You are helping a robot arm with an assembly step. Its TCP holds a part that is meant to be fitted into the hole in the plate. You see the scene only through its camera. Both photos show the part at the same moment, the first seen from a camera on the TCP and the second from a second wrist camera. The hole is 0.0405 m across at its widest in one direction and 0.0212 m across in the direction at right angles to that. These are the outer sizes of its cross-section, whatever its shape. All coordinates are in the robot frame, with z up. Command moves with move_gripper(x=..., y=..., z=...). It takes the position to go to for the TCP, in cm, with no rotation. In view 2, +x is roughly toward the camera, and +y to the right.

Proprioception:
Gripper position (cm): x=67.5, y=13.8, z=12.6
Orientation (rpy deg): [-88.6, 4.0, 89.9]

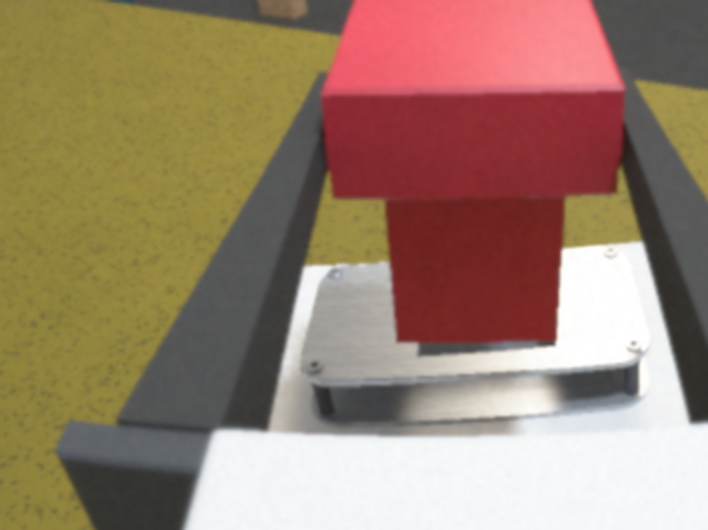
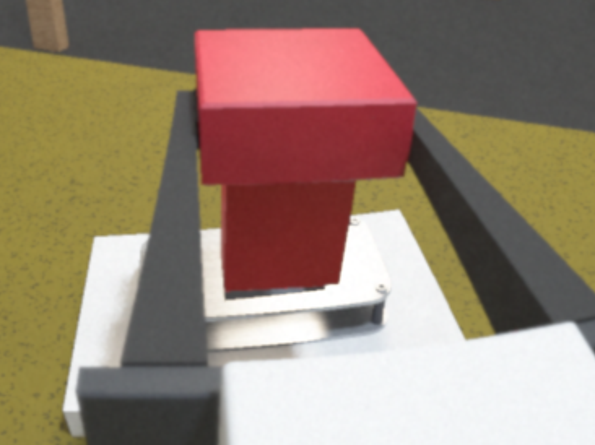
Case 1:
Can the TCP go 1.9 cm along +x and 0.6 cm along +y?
move_gripper(x=69.4, y=14.4, z=12.6)
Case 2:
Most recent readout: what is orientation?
[-88.6, 4.0, 89.9]
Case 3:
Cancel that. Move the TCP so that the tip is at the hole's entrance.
move_gripper(x=64.9, y=13.9, z=10.0)
